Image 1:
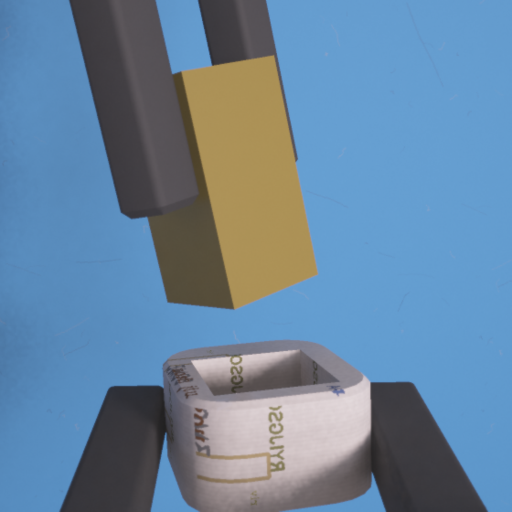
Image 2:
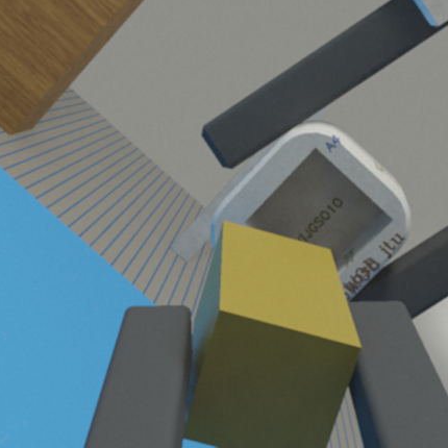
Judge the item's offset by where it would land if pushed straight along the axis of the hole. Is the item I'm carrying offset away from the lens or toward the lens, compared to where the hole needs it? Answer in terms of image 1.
It's offset away from the lens.
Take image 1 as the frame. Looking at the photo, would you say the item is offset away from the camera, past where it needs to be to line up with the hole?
Yes
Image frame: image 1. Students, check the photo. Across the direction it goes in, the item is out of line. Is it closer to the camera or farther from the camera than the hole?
Farther
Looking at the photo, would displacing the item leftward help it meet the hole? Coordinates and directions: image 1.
No
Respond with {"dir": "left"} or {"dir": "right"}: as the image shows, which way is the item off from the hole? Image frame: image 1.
{"dir": "left"}
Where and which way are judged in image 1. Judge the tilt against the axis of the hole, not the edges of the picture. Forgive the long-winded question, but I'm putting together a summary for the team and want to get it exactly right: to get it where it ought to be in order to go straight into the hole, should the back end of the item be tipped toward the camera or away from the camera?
Away
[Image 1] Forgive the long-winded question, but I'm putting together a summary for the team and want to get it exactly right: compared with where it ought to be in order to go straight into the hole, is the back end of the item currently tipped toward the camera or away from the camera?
Toward
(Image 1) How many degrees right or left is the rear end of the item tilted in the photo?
10° left.
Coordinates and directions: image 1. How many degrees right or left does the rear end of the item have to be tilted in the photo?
10° right.
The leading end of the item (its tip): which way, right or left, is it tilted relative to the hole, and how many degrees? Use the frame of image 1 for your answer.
Right, 10°
